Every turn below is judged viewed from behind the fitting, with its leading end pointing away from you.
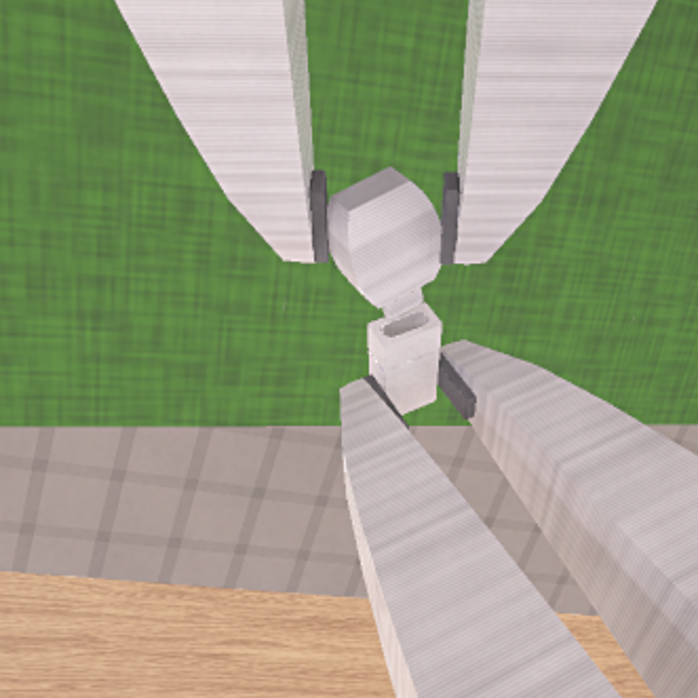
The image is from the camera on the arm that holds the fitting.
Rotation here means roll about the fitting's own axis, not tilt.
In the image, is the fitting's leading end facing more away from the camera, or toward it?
Away
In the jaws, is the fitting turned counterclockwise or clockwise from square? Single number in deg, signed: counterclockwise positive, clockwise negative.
29
